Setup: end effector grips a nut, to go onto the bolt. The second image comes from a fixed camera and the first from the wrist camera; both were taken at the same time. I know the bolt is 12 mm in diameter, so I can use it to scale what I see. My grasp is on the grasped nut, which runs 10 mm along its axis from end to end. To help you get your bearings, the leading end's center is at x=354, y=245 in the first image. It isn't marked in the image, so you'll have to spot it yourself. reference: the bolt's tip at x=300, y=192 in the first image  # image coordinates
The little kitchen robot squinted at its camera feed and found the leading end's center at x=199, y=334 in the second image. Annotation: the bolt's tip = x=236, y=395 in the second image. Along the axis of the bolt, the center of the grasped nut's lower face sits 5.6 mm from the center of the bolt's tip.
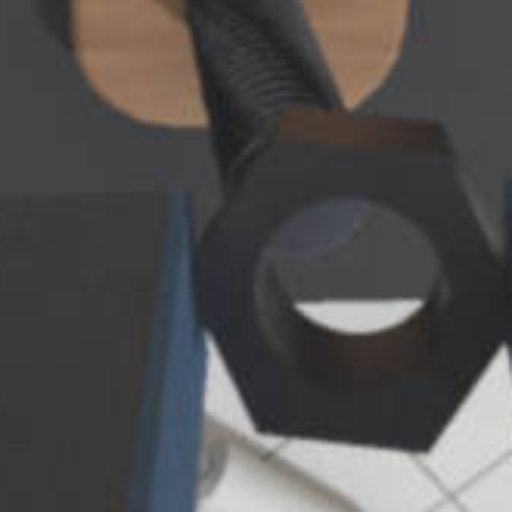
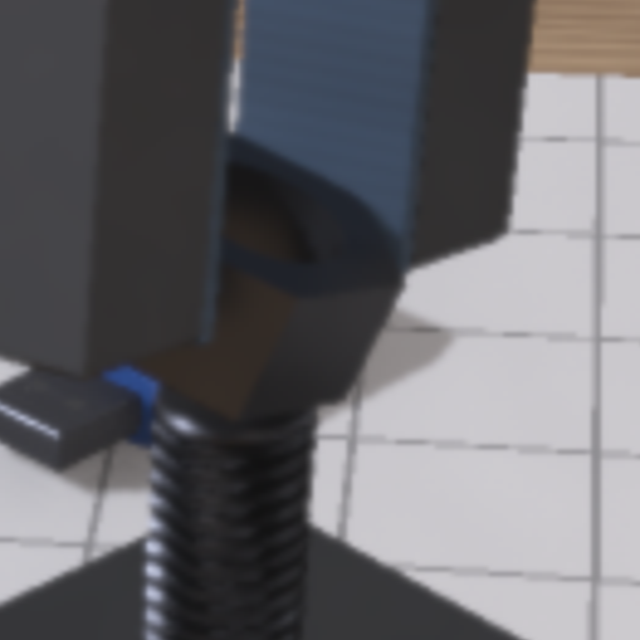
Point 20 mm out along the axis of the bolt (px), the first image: x=357, y=369
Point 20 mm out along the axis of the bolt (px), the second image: x=252, y=134
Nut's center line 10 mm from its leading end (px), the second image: x=259, y=213
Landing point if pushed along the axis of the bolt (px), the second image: x=195, y=404
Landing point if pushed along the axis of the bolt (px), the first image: x=339, y=203
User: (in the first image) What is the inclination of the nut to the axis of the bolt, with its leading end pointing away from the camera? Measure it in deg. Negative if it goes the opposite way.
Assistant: 19.4
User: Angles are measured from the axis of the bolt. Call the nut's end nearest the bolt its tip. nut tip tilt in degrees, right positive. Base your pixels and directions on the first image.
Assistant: 8.1
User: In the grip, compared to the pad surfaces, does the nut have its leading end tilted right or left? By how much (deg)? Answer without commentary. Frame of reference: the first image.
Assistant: Right, 2.7 degrees
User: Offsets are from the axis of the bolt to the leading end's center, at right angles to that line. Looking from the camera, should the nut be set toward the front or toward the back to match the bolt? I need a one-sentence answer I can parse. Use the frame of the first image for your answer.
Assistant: It should be set toward the front.
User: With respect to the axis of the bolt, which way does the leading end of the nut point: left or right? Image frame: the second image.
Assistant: Left
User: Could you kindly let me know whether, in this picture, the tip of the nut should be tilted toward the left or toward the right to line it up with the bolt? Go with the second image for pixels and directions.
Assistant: The tip should be tilted toward the right.
